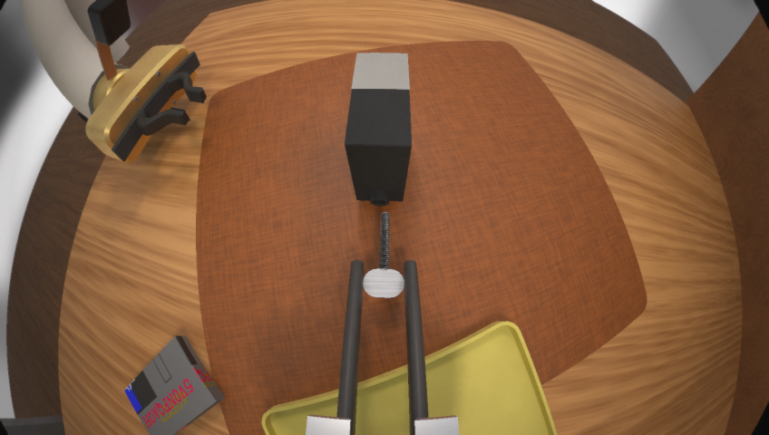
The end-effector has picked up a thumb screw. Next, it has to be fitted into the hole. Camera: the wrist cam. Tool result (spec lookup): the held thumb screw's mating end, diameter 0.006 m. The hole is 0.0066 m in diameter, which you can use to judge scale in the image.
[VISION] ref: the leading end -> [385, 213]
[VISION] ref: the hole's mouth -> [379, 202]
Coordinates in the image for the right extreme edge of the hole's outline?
[384, 202]
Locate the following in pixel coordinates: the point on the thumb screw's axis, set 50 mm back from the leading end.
[383, 296]
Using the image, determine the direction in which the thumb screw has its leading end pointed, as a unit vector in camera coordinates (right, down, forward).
[0.03, -0.94, 0.35]
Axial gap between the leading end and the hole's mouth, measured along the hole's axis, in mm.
7.9 mm
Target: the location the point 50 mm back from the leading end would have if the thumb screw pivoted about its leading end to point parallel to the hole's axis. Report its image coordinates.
[383, 296]
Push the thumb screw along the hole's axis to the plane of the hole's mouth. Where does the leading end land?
[385, 201]
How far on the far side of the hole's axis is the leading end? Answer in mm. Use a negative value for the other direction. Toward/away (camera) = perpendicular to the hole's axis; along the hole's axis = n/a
-1.5
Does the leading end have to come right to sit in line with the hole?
No
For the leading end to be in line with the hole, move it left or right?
Left
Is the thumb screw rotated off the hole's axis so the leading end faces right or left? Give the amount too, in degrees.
0.0°
